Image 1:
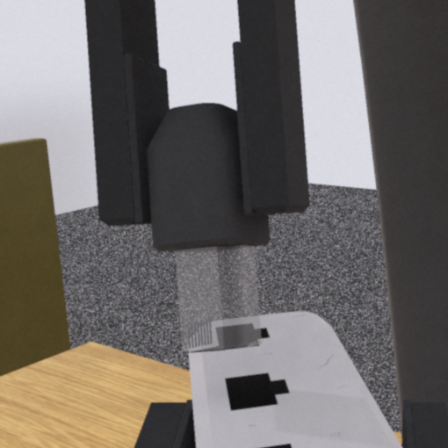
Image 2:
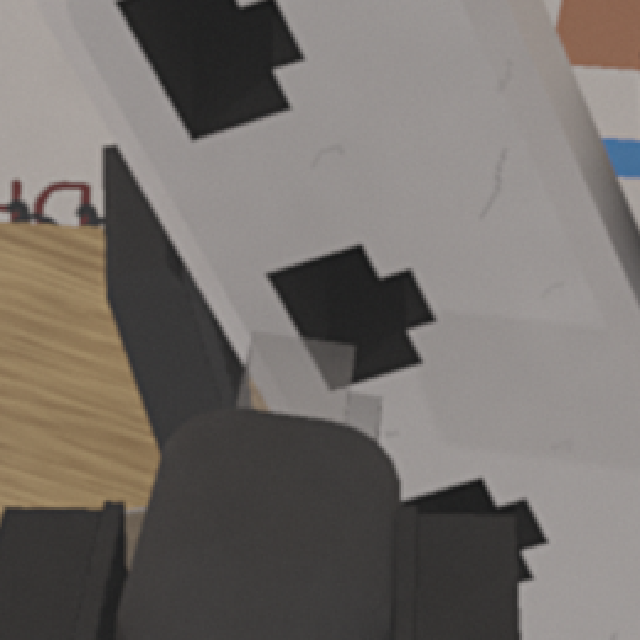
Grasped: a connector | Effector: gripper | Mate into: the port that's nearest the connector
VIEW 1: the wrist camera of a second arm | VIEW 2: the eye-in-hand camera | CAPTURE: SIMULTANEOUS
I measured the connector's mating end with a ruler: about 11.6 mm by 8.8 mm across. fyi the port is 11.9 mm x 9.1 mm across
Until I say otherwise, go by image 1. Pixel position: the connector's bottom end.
(221, 348)

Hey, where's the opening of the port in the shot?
(250, 390)

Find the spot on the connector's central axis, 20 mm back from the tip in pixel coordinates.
(211, 214)

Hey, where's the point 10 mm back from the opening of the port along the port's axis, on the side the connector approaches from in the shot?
(246, 328)

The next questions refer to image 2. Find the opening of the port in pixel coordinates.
(345, 319)

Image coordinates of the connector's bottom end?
(293, 416)

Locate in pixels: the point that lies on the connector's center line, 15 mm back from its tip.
(271, 543)

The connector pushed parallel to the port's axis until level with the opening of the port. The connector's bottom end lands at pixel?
(292, 336)

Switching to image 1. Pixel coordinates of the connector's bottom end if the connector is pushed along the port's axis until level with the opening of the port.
(224, 394)

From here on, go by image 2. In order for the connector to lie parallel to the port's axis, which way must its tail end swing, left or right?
right

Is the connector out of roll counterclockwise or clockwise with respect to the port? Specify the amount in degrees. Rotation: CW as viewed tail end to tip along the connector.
28.5° clockwise

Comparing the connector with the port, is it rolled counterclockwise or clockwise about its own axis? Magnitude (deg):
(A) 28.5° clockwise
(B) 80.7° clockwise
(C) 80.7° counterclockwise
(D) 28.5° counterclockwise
A

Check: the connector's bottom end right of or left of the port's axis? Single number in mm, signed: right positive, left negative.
-4

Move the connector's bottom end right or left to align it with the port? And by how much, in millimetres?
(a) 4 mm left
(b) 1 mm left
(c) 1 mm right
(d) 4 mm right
d

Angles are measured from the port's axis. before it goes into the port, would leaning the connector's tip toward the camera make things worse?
no

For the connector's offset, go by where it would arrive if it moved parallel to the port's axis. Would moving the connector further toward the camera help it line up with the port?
Yes

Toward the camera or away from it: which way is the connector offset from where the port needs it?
Away

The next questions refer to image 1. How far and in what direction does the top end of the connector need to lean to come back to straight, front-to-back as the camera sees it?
17.7° toward the camera

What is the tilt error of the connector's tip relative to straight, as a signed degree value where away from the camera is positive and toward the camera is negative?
-17.7°
